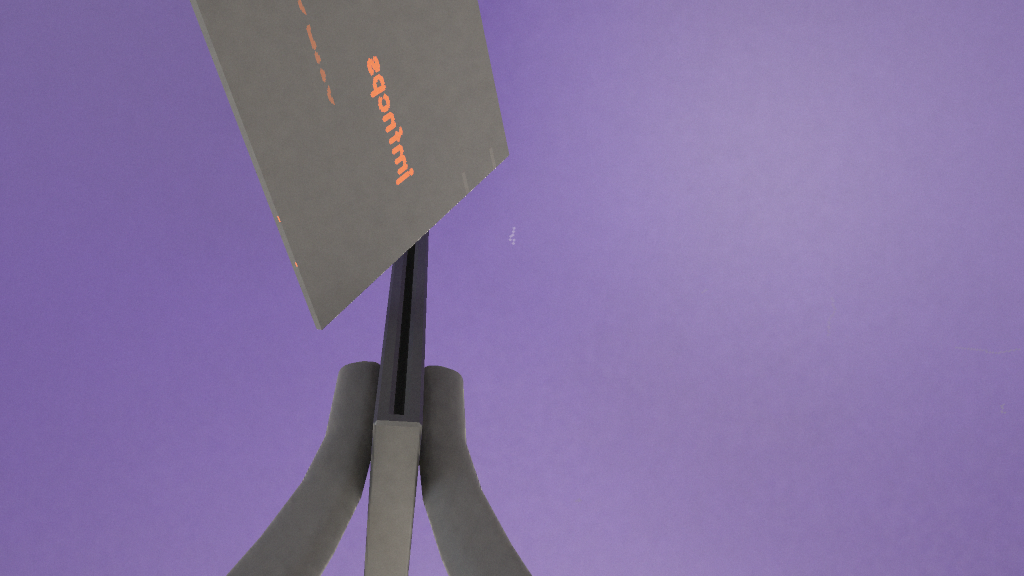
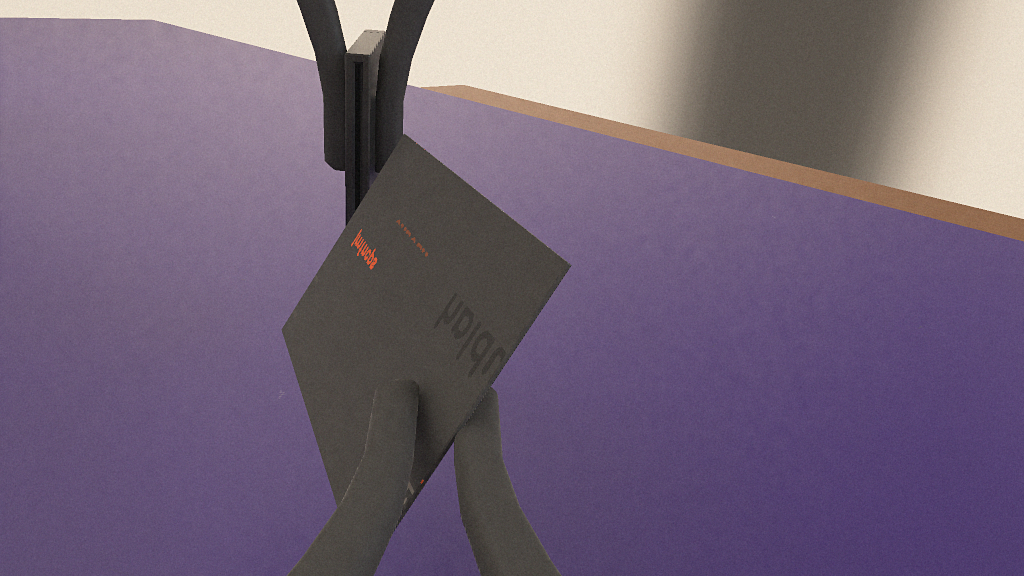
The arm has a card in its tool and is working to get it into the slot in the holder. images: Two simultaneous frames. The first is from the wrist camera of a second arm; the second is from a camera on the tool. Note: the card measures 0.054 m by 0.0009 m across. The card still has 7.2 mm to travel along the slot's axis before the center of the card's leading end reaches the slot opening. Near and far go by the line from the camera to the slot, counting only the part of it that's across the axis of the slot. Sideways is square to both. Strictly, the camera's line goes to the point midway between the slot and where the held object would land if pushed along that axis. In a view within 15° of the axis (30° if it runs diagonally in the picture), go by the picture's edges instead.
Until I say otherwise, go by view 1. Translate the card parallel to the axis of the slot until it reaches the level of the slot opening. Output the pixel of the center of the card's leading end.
(424, 271)
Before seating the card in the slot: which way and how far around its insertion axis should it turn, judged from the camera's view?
counterclockwise 32°
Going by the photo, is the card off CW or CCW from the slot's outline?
It's off 32° CW.
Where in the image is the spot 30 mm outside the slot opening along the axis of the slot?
(423, 98)
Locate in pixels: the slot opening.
(407, 300)
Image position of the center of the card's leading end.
(428, 229)
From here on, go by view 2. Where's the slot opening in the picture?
(357, 182)
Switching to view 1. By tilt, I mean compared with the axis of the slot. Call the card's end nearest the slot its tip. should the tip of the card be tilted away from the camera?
no
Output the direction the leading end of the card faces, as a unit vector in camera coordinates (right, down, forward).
[0.18, 0.84, 0.51]
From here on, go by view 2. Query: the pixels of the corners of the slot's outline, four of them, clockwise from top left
(354, 69), (360, 69), (359, 284), (354, 283)
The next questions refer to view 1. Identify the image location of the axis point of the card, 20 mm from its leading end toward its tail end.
(394, 105)
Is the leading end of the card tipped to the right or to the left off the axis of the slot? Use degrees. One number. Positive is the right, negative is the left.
18
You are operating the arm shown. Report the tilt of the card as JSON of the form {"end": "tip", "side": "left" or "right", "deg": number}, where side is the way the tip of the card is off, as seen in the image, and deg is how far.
{"end": "tip", "side": "right", "deg": 18}
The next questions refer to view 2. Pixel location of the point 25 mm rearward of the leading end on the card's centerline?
(367, 271)
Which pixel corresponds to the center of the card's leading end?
(343, 233)
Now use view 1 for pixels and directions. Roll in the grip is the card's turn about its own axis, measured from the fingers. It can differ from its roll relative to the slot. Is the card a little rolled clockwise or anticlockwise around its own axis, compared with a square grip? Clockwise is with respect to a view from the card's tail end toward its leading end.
Clockwise
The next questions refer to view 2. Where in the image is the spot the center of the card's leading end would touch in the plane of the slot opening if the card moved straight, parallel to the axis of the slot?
(347, 222)
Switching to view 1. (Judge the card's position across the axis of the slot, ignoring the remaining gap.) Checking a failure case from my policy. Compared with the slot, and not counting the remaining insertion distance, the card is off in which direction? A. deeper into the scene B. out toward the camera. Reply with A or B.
A
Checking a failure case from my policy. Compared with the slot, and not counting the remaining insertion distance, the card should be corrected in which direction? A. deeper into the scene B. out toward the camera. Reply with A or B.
B
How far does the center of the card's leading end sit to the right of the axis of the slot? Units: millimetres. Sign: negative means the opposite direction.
2
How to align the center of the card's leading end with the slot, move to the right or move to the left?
Left
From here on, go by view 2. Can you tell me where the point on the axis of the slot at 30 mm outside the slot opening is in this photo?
(339, 228)
